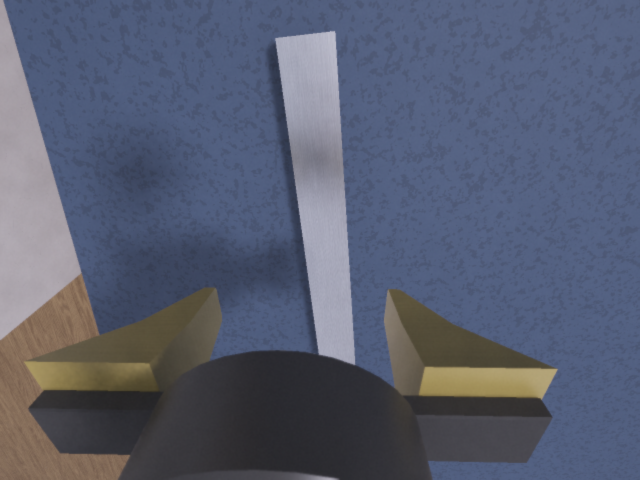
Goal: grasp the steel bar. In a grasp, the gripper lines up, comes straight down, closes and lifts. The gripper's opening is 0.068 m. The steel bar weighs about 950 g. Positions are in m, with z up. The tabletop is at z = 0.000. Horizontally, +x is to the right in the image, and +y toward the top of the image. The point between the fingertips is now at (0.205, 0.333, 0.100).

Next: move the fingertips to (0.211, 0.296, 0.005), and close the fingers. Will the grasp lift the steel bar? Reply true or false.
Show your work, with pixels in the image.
Open fingertips: (275, 257) and (368, 258)
Their height above the table: 0.005 m
Way in: clear.
The fingers overlap it by 0.010 m from their tips.
Width at the pads: 0.031 m
Once gripped, the pads press on it about 5° from head-on.
Weight: about 950 g
Center of mass: (327, 260), 0.000 m horizontally from the middle of where it's gripped
The pads can hold that.
Answer: true

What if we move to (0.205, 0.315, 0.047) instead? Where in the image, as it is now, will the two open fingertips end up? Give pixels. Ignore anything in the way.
(251, 268) and (367, 269)

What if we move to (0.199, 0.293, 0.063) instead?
(240, 314) and (358, 316)
